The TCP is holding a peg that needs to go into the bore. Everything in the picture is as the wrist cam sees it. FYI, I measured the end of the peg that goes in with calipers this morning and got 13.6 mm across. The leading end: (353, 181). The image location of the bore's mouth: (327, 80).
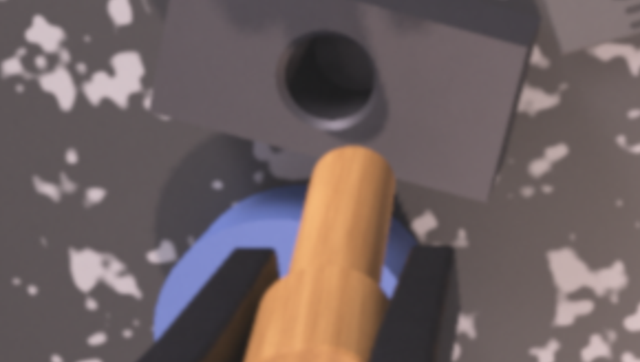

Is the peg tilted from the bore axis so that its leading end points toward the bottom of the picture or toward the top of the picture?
Up

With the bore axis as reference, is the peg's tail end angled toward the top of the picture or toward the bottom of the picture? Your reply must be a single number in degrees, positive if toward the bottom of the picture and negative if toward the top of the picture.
11

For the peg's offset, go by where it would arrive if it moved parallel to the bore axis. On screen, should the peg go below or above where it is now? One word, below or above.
above

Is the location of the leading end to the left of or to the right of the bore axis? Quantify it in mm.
Right, 7.1 mm

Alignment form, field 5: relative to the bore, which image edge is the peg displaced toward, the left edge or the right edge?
Right edge

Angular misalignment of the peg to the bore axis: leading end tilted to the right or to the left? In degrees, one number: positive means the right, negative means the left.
-8

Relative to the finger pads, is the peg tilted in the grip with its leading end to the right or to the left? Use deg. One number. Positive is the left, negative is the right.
8

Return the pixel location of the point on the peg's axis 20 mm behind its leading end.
(340, 251)

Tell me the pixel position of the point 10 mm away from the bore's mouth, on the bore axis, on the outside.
(309, 98)

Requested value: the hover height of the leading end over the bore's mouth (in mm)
12.3 mm

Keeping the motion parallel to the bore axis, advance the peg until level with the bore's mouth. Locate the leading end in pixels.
(372, 155)
